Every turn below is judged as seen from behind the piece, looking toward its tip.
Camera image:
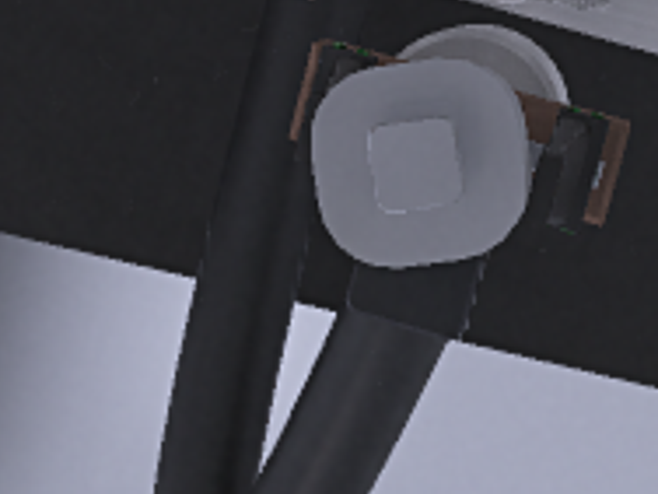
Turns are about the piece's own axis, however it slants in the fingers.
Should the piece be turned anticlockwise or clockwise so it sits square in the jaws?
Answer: Anticlockwise
